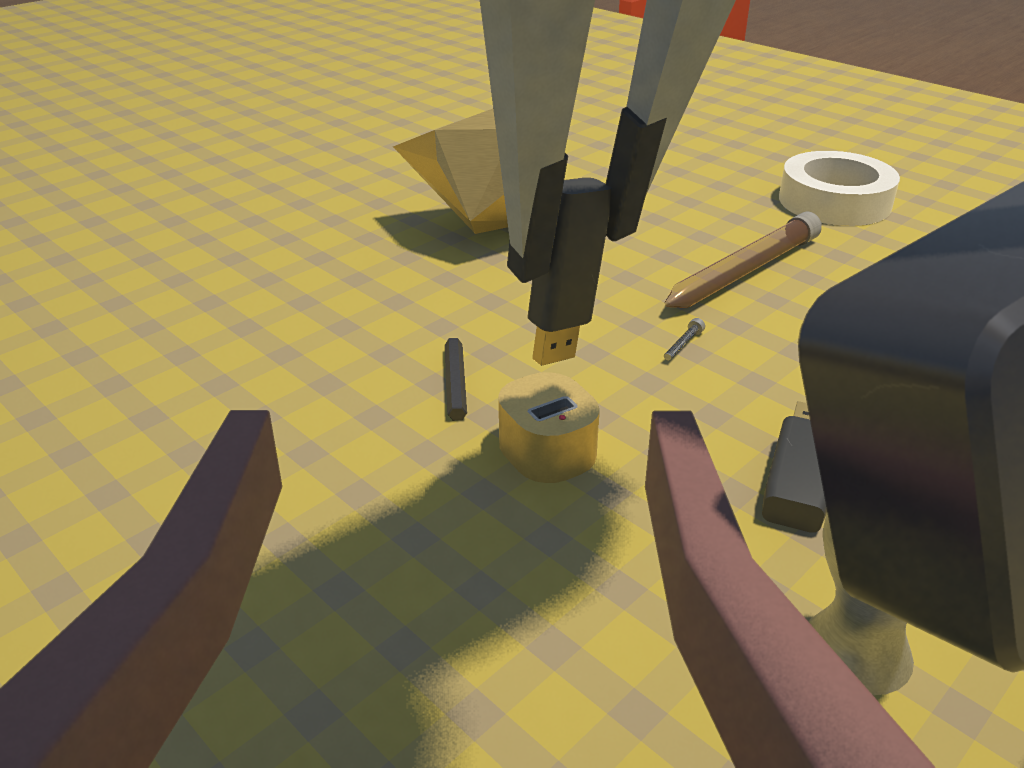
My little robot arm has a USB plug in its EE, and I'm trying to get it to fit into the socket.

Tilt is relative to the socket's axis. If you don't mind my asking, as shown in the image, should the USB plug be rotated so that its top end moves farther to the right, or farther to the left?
Its top end should move 6.2° farther to the left.

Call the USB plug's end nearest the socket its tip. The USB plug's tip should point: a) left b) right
b

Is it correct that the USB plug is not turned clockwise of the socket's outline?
Yes

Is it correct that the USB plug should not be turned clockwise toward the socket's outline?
No

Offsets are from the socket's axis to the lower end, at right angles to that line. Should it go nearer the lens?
No

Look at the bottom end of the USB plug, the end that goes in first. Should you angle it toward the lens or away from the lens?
away

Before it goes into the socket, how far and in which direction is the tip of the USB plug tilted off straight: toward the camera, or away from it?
5.0° toward the camera

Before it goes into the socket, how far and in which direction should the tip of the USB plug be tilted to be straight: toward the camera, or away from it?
5.0° away from the camera
